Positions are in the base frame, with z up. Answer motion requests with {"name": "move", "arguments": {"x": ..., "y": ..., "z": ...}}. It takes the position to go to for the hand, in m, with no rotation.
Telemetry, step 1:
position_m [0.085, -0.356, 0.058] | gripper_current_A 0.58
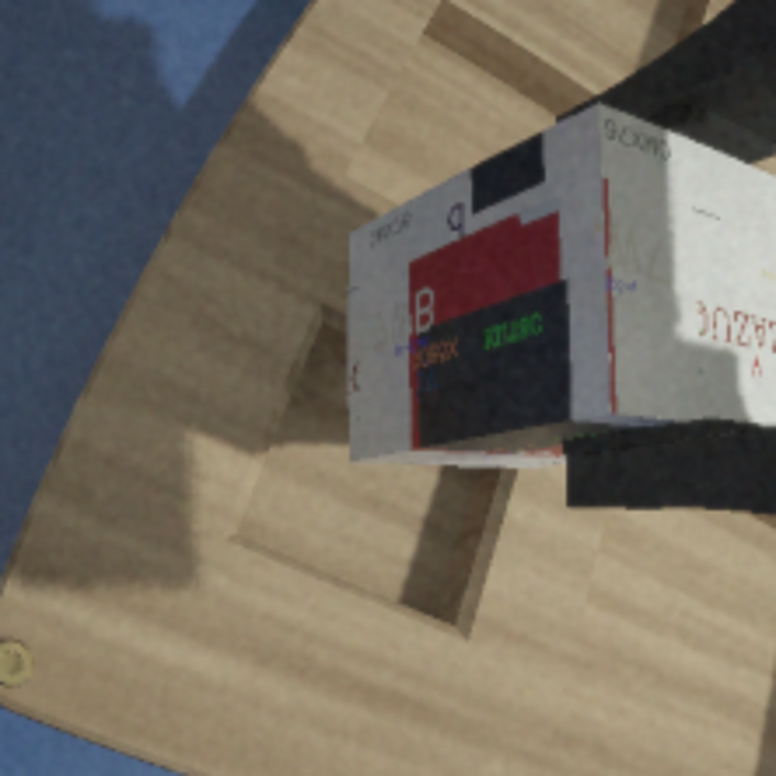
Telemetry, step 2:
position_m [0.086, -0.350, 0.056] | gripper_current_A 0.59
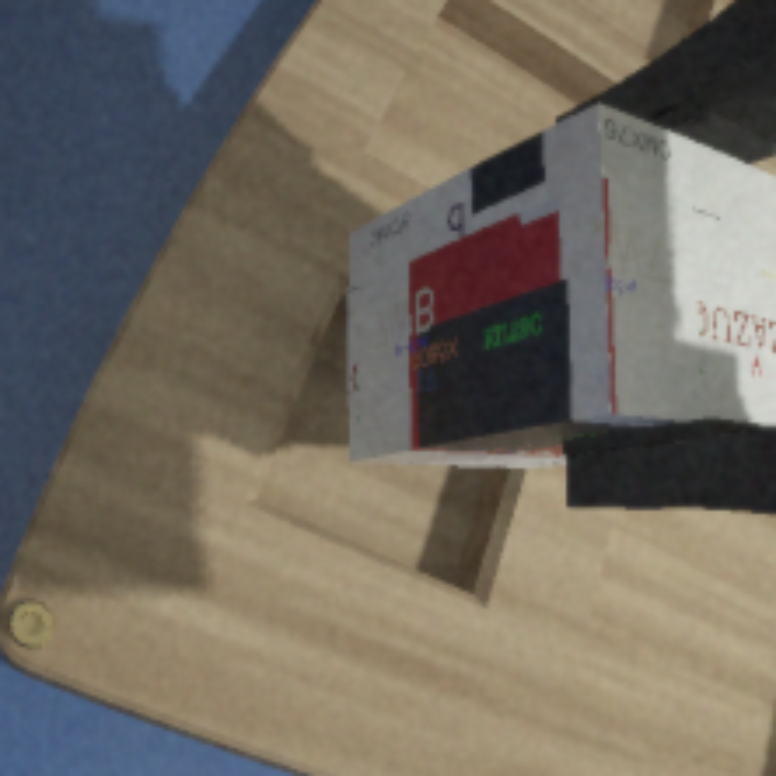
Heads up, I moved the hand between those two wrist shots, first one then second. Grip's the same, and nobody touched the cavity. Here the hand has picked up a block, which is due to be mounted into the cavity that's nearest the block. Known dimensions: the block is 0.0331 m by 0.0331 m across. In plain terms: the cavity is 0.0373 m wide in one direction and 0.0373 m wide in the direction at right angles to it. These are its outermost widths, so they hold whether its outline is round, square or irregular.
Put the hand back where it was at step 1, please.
{"name": "move", "arguments": {"x": 0.085, "y": -0.356, "z": 0.058}}
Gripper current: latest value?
0.59 A
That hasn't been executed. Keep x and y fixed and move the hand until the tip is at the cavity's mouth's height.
{"name": "move", "arguments": {"x": 0.086, "y": -0.350, "z": 0.045}}
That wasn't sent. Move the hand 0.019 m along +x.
{"name": "move", "arguments": {"x": 0.105, "y": -0.350, "z": 0.056}}
